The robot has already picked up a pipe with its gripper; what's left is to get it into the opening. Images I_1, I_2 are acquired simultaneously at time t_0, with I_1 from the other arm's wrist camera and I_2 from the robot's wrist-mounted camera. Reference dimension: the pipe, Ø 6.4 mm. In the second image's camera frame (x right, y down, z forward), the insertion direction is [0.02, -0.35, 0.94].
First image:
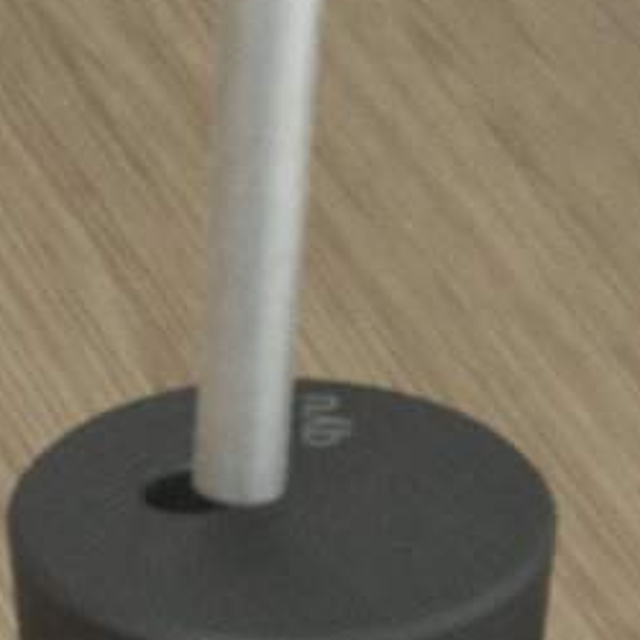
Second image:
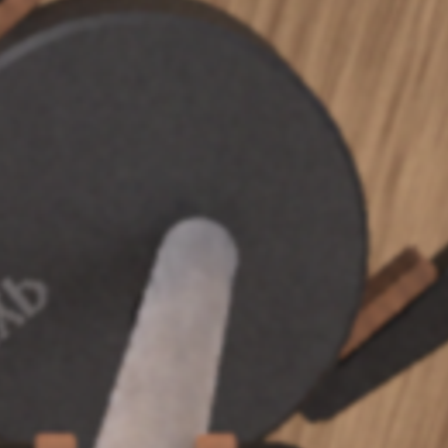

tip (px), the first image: [238, 484]
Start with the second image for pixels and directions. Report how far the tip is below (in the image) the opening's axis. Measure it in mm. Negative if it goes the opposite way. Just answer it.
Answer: -6.4
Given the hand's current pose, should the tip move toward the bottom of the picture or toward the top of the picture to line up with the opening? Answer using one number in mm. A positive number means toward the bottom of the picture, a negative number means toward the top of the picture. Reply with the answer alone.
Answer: +6.4
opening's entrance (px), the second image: [175, 323]
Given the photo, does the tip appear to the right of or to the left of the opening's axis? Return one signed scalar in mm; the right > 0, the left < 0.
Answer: +1.5
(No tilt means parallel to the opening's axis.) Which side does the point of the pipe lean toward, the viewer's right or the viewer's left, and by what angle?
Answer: The viewer's right, 7°
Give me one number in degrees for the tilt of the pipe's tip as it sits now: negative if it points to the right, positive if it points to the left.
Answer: -7°
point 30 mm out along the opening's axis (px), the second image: [199, 412]
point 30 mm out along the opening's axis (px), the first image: [175, 64]
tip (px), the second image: [198, 257]
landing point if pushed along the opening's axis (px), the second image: [195, 249]
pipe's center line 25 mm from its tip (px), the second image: [181, 323]
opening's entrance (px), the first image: [188, 487]
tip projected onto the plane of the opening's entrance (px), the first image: [239, 523]
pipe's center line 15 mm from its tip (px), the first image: [252, 271]
